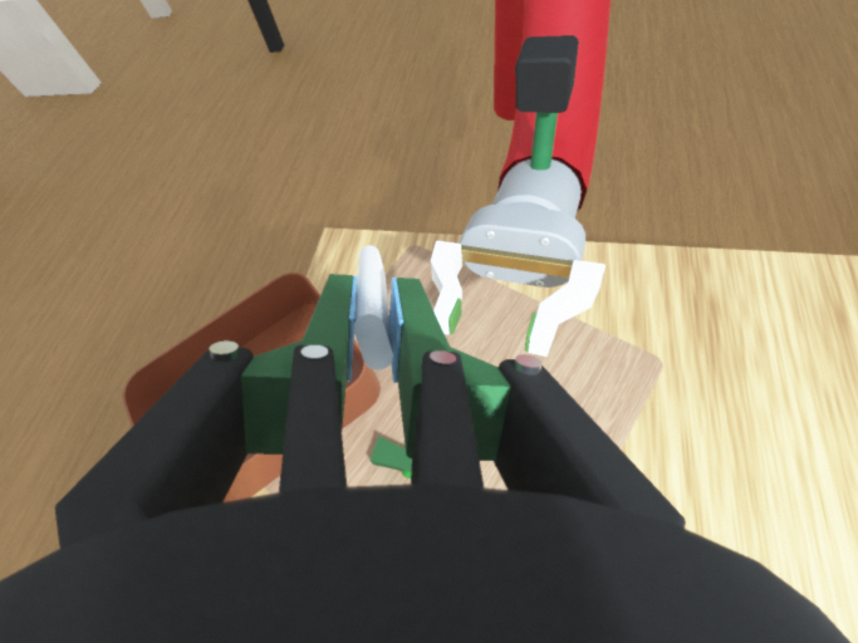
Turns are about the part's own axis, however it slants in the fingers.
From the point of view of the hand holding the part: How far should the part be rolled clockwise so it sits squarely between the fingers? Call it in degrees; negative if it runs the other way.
+19.1

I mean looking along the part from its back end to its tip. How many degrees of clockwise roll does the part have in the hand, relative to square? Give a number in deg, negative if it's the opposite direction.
-19.1

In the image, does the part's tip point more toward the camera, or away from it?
away

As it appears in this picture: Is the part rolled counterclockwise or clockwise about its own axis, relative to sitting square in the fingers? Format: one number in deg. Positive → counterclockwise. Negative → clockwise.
+19.1

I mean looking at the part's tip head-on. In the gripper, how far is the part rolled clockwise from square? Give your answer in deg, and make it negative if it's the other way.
+19.1
